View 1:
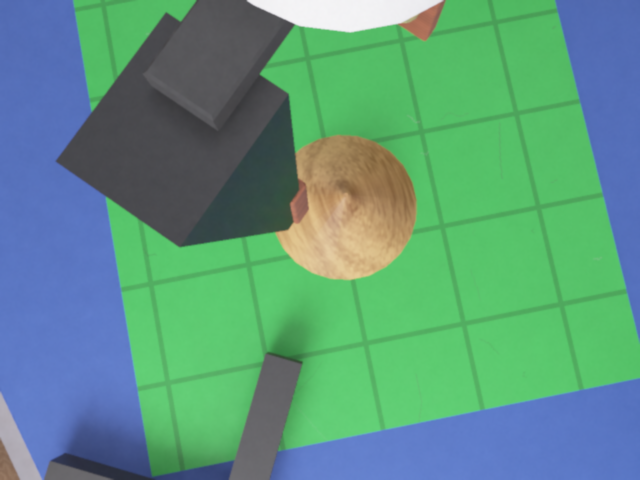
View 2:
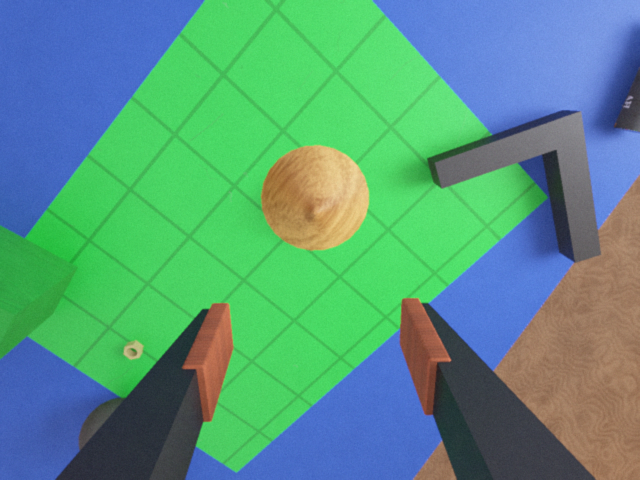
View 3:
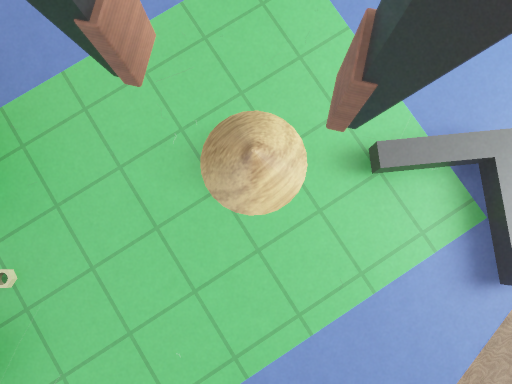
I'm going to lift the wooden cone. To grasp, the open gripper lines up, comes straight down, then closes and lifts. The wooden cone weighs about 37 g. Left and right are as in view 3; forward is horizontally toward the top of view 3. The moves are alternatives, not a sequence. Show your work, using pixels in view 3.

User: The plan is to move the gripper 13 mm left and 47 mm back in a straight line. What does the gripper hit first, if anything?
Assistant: Path of the gripper's tip: (239, 80) to (199, 215)
Height above the table: 165 mm to 165 mm
Nothing is in the way.
Answer: Nothing

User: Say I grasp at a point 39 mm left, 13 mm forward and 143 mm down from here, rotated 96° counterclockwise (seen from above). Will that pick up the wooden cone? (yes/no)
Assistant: Open fingertips: (186, 193) and (199, 103)
Their height above the table: 22 mm
Way in: clear.
Between the pads: nothing. They close 17 mm short of it.
Answer: no
